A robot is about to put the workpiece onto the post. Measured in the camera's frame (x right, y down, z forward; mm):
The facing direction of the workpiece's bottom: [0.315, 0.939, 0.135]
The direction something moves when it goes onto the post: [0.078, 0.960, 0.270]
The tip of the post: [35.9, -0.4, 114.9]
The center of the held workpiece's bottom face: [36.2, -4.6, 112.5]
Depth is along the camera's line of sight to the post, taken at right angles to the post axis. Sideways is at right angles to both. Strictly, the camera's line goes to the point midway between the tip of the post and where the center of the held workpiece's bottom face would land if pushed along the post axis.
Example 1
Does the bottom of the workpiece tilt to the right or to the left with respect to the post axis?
Right

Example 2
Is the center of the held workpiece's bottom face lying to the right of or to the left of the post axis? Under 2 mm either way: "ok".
ok

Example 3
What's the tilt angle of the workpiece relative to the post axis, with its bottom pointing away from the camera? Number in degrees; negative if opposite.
-3

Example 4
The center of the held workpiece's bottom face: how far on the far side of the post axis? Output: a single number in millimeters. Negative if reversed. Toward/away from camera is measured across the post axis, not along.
-0.9
